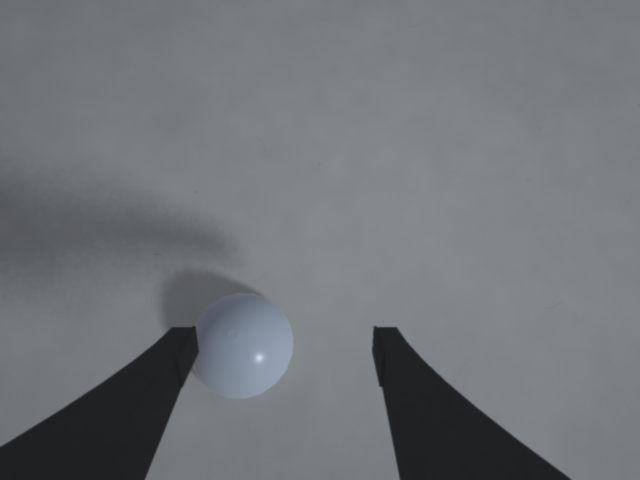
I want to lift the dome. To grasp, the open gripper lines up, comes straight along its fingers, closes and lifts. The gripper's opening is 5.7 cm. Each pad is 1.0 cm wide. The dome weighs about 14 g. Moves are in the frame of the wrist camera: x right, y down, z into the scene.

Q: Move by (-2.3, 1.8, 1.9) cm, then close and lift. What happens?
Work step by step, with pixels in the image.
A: Open fingertips: (153, 373) and (305, 372)
Their height above the table: 2.2 cm
Way in: clear.
Between the pads: nothing. They close 0.4 cm short of it.
Answer: The fingers miss it, and close on air.
